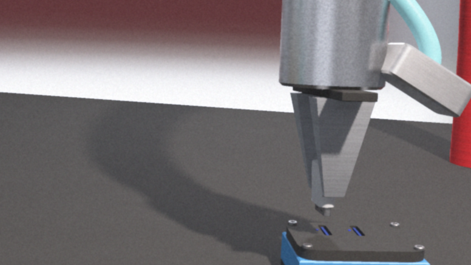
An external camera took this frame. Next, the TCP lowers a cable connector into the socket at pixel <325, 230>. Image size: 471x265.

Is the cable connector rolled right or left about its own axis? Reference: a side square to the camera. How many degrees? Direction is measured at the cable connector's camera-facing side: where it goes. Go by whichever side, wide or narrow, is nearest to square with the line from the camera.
Right, 17°

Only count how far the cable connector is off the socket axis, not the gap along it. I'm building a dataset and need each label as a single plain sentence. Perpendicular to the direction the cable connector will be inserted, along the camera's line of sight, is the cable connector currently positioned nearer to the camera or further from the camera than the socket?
It is positioned nearer to the camera.

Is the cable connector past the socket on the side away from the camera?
No

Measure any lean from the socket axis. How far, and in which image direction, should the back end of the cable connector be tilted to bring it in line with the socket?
3° to the right

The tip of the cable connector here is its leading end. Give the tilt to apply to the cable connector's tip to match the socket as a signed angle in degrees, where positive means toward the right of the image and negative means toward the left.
-3°
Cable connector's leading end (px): (322, 212)
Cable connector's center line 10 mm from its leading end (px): (322, 198)
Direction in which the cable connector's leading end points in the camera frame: [0.01, 0.99, 0.12]
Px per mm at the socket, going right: 1.4
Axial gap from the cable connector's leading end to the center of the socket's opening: 15.3 mm
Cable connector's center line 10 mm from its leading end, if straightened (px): (323, 198)
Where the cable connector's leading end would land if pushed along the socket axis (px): (321, 233)
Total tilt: 4°
